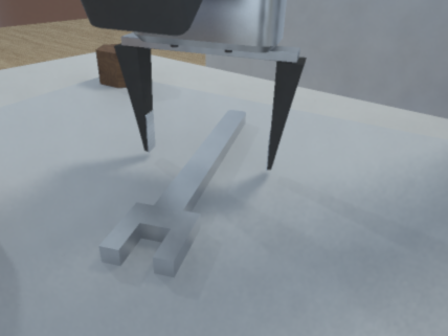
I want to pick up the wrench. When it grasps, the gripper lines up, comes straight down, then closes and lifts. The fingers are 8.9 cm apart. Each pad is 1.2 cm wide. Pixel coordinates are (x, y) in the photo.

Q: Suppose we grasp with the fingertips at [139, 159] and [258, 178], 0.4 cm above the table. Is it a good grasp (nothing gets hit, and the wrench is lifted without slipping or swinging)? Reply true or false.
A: true
